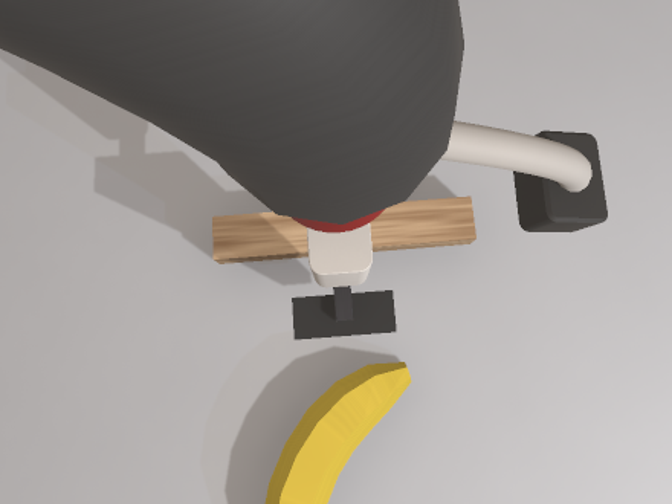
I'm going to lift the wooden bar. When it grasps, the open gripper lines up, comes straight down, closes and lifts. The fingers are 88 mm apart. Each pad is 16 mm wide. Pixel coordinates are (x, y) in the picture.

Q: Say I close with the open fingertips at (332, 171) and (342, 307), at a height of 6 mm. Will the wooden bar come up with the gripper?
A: Yes
